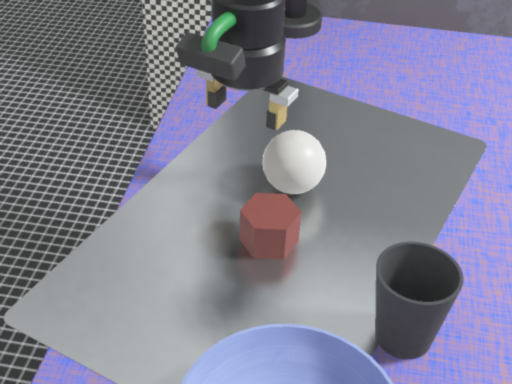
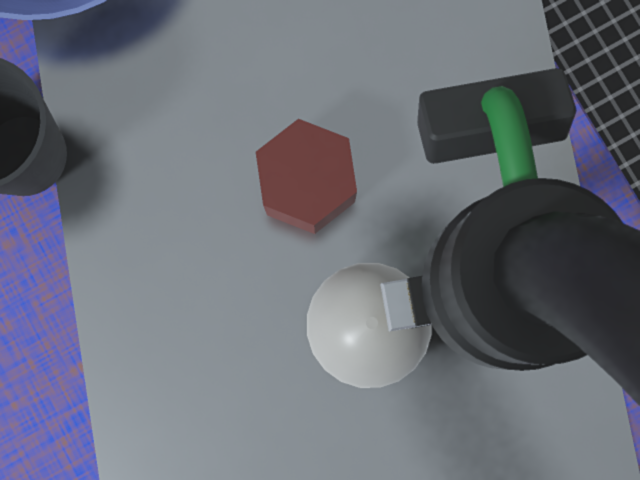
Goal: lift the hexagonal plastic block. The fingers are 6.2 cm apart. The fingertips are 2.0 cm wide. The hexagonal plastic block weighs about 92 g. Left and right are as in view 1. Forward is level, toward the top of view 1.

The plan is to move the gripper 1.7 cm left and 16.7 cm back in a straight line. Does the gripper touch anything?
No.
